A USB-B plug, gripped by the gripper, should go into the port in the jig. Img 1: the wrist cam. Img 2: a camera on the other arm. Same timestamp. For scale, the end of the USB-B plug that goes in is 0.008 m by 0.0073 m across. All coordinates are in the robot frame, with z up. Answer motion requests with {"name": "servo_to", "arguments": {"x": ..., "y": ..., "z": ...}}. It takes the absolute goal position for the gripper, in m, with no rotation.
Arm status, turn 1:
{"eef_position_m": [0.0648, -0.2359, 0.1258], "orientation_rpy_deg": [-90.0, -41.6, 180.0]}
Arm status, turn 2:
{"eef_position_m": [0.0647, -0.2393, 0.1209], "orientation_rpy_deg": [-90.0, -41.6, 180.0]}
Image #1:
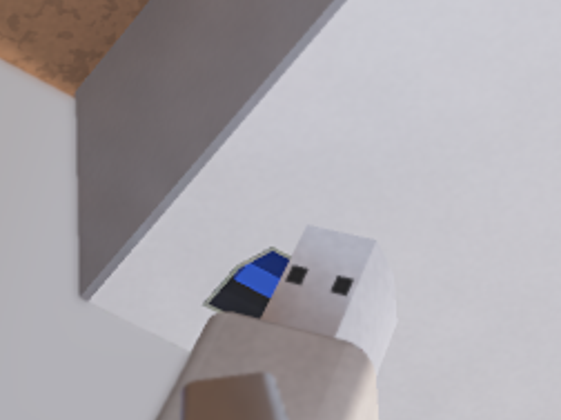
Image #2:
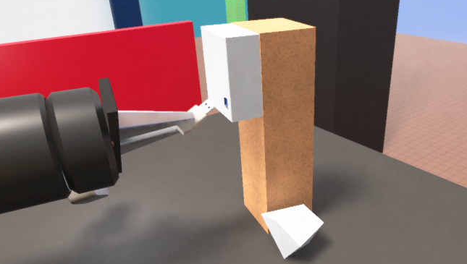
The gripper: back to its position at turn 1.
{"name": "servo_to", "arguments": {"x": 0.0648, "y": -0.2359, "z": 0.1258}}
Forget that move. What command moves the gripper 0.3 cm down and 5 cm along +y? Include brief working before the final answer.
Now at [0.0647, -0.2393, 0.1209]
Move by [0.0000, 0.0500, -0.0030]
x: 0.0647 + 0.0000 = 0.0647
y: -0.2393 + 0.0500 = -0.1893
z: 0.1209 - 0.0030 = 0.1179
Final answer: {"name": "servo_to", "arguments": {"x": 0.0647, "y": -0.1893, "z": 0.1179}}
